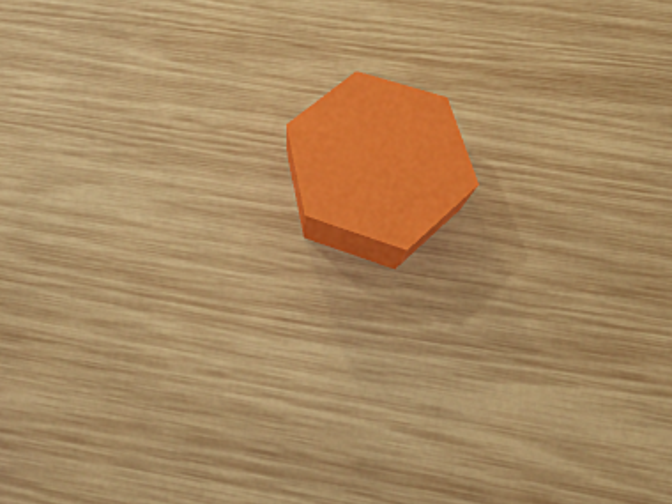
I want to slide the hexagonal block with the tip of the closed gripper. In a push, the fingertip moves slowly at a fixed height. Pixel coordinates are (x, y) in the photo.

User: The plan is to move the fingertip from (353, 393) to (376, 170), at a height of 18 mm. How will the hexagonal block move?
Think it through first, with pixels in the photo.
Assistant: In the photo, it goes mostly up.
The center of mass is at (375, 168). Projected to the push's height, it's at (376, 163).
The push's line passes through the center of mass.
Pushing up, through the center of mass, slides it with almost no turn.
Answer: It slides along with almost no turn.
